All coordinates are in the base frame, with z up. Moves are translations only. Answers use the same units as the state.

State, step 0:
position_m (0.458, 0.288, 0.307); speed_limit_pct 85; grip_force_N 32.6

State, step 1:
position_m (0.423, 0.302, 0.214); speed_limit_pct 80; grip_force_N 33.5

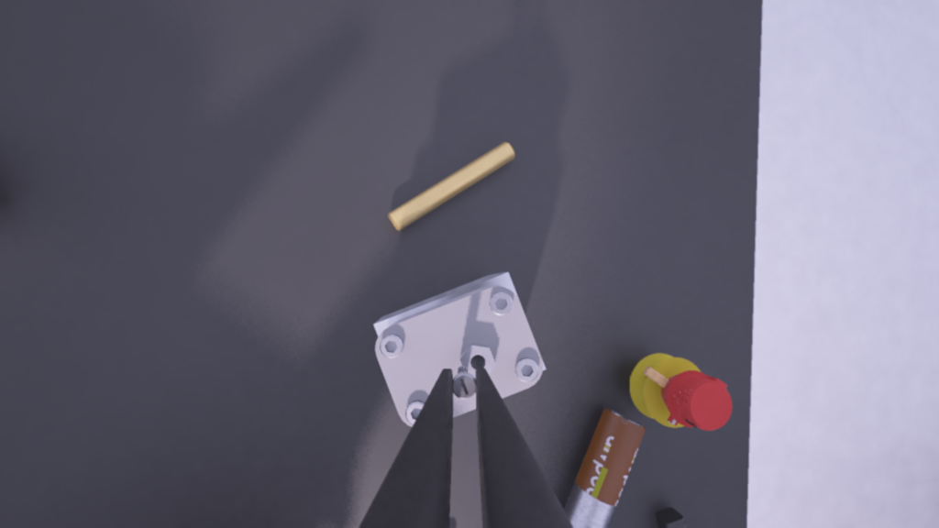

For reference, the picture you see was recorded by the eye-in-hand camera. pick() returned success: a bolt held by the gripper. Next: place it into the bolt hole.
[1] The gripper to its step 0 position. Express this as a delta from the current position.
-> (0.035, -0.014, 0.093)
